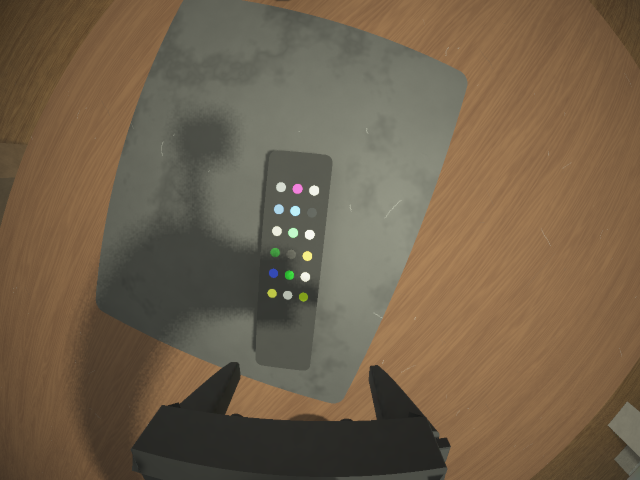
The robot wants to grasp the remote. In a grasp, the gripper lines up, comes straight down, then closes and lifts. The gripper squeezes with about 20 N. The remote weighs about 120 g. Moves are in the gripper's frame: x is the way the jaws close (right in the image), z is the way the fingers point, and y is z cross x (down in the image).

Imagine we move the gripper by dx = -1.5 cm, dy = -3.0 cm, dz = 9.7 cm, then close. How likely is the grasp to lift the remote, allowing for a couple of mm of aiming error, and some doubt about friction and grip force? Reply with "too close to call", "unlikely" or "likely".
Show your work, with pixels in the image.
Open fingertips: (249, 266) and (334, 267)
Their height above the table: 1.4 cm
Way in: clear.
The fingers overlap it by 0.5 cm from their tips.
Width at the pads: 4.6 cm
Once gripped, the pads press on it about 5° from head-on.
Weight: about 120 g
Center of mass: (291, 266), 0.2 cm horizontally from the middle of where it's gripped
The pads can hold that.
Answer: likely

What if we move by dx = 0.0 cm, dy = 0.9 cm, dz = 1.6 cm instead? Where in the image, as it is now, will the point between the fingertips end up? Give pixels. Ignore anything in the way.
(305, 371)

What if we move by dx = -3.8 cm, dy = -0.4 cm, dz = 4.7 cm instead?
(249, 324)

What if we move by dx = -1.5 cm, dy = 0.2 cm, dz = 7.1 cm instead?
(288, 319)

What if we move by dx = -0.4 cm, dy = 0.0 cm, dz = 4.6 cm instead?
(301, 332)
